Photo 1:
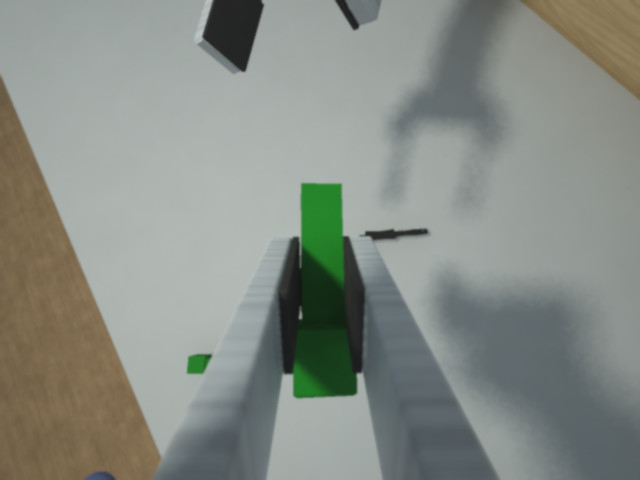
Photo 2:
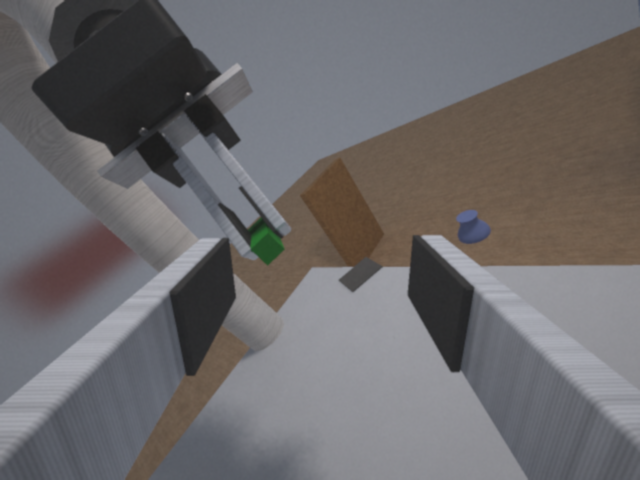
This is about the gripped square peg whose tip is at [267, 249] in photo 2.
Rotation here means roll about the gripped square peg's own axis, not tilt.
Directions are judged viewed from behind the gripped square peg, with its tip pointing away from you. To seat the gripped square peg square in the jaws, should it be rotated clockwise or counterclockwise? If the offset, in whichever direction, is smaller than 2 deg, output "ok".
counterclockwise
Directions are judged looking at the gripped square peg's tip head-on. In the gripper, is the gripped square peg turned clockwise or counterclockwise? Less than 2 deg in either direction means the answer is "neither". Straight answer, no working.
counterclockwise
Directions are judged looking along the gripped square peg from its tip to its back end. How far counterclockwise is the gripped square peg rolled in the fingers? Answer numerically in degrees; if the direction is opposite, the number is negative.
5
